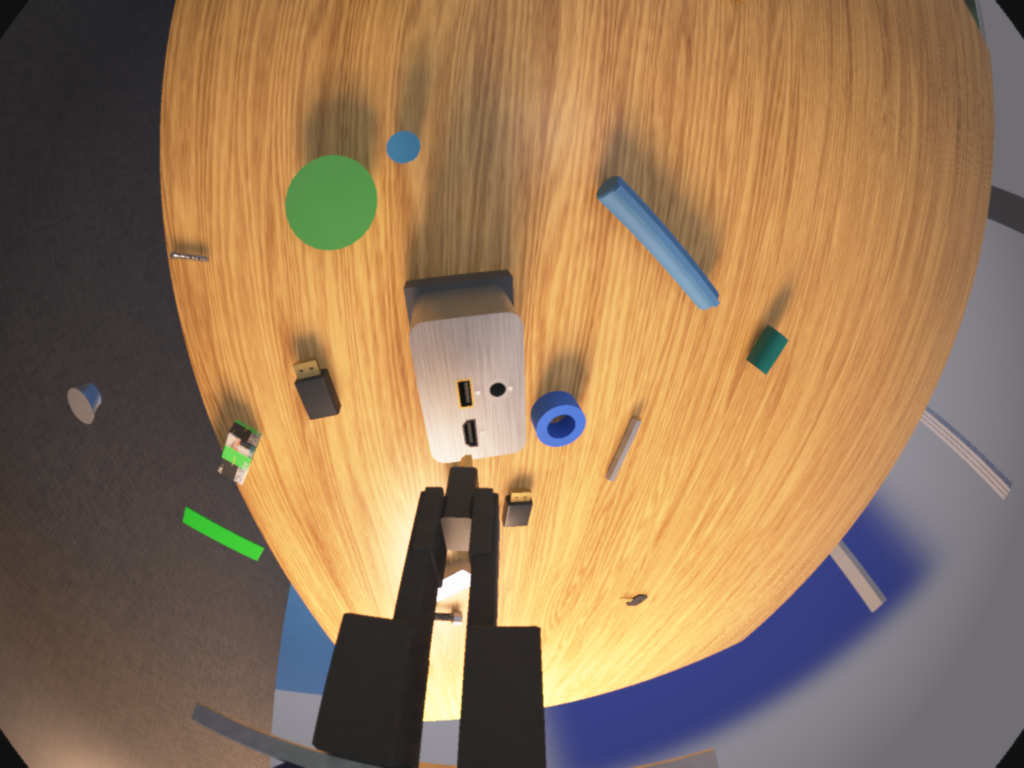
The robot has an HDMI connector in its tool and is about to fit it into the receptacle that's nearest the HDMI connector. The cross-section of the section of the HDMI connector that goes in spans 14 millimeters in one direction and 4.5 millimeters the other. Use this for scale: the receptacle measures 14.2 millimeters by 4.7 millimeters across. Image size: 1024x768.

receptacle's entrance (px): [470, 433]
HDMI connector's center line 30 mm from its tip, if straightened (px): [476, 526]
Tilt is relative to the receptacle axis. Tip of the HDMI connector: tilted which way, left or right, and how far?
11° to the right
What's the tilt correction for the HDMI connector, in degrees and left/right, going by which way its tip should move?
11° left
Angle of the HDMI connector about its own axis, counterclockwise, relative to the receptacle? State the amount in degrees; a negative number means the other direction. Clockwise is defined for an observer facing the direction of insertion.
-2
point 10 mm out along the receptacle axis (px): [472, 448]
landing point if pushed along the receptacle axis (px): [463, 435]
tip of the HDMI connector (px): [467, 467]
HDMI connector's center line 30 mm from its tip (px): [460, 527]
